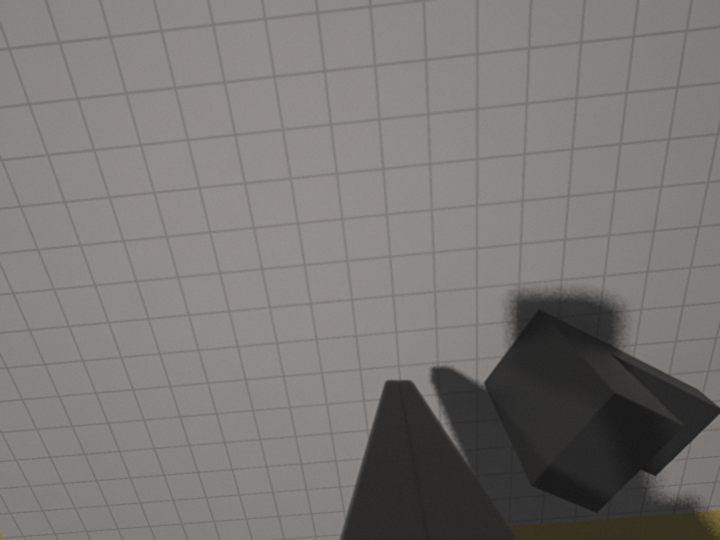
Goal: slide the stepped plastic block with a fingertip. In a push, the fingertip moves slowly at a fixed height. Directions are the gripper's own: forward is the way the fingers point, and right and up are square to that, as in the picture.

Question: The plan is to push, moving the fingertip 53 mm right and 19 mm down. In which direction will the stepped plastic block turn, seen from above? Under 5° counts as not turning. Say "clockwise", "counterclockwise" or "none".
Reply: none

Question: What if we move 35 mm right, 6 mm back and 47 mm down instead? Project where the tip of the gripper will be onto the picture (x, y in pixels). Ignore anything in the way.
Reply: (514, 528)

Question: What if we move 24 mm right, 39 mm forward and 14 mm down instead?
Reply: (452, 353)

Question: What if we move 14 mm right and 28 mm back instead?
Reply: (478, 470)

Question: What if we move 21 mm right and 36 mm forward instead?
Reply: (448, 322)

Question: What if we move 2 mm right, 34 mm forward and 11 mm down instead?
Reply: (393, 353)
